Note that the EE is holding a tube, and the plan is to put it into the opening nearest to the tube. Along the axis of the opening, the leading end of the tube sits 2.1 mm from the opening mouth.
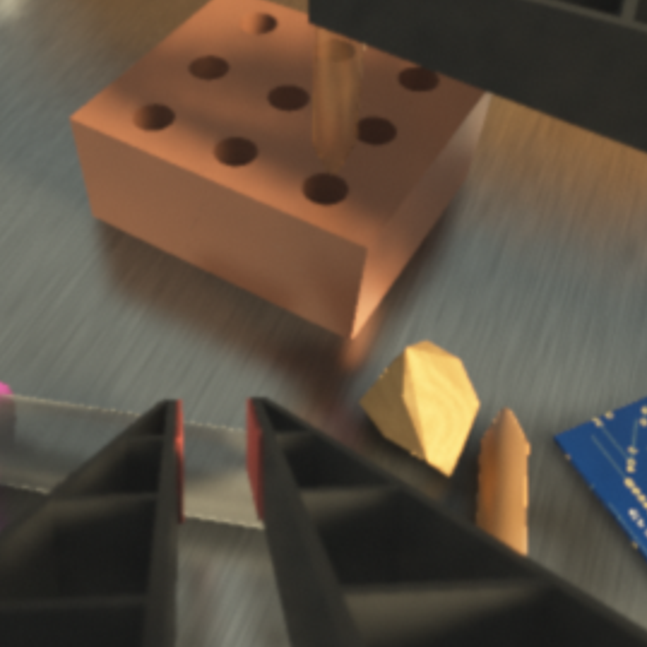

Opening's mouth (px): (325, 189)
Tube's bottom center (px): (332, 171)
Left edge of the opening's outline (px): (301, 187)
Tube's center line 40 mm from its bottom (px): (339, 38)
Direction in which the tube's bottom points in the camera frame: [0.06, 0.54, 0.84]
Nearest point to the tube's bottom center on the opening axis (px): (325, 183)
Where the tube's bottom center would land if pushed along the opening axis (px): (331, 177)
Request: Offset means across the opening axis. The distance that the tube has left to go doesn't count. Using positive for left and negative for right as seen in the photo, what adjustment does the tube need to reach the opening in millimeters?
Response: +1.5 mm
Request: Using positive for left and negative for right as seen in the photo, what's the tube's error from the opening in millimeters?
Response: -1.5 mm
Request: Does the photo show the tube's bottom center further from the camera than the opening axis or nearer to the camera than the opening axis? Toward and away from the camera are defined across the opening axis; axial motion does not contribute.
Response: Further
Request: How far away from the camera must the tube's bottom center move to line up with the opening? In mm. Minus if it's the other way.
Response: -5.1
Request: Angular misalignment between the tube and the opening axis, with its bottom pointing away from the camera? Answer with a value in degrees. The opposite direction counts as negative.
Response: 1
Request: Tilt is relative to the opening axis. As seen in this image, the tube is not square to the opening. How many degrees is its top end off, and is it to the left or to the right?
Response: 2 degrees, to the left
